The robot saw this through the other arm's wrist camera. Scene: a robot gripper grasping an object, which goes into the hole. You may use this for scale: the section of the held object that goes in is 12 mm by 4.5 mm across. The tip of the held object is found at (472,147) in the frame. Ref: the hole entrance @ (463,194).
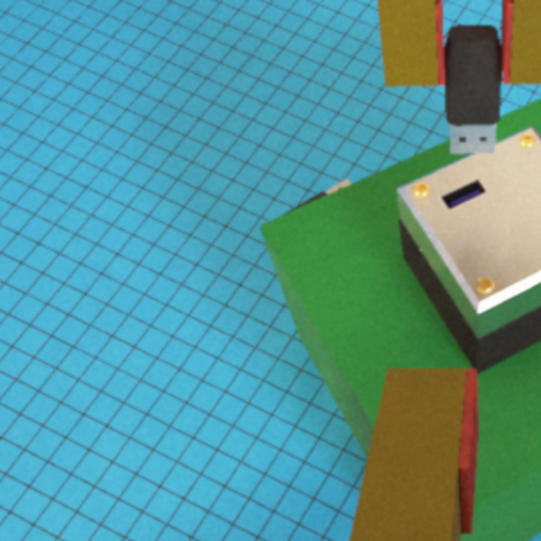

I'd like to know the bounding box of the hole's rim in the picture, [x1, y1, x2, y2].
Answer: [440, 179, 486, 210]
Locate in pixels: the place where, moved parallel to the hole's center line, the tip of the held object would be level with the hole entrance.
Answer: (472,198)
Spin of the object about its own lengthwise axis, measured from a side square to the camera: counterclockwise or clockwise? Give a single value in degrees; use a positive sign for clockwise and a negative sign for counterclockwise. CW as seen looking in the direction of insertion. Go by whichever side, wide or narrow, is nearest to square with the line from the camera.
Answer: -3
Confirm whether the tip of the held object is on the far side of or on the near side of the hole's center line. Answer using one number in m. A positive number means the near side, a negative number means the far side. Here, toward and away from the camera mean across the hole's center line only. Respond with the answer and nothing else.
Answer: 0.001
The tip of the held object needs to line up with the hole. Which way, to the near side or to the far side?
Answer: Far side
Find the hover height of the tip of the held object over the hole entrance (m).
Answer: 0.025
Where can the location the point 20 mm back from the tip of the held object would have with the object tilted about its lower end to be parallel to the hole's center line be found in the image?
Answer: (472,99)
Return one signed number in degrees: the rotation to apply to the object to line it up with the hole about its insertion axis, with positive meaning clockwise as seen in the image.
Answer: -28
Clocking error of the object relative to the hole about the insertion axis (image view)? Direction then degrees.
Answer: CW 28 deg
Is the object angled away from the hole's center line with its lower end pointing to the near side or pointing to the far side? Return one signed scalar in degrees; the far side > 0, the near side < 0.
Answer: -5
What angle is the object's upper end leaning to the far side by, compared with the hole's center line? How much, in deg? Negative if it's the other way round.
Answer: 5
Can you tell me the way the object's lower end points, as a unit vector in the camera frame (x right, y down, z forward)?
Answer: [-0.05, 0.55, 0.83]
